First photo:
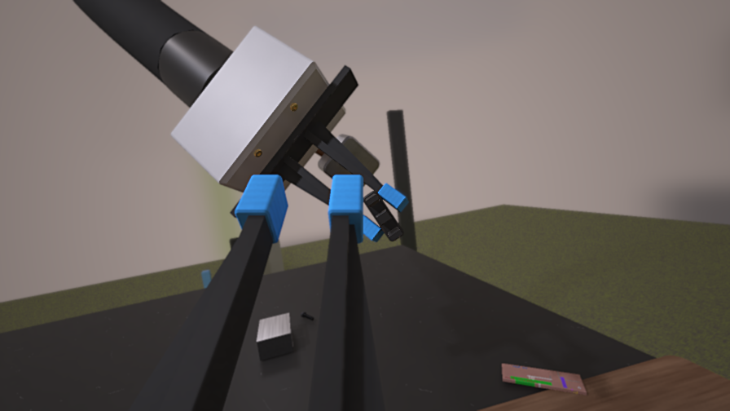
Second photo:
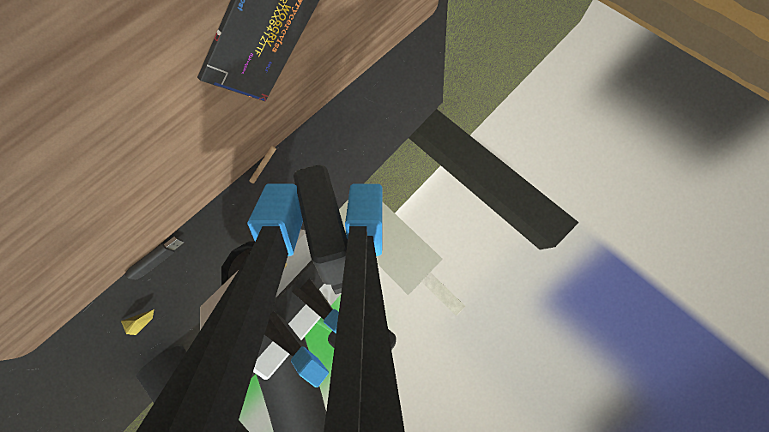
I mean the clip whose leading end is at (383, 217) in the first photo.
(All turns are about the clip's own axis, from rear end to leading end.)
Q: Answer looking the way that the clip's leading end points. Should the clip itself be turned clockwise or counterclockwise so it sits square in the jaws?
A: Clockwise
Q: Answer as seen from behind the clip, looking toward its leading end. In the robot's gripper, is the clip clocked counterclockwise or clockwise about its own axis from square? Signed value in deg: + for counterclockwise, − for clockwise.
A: 18
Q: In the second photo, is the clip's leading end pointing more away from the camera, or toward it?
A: Away
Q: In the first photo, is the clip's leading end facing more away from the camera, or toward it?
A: Toward
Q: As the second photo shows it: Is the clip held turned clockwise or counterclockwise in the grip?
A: Counterclockwise
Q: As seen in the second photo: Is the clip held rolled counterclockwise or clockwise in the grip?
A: Counterclockwise
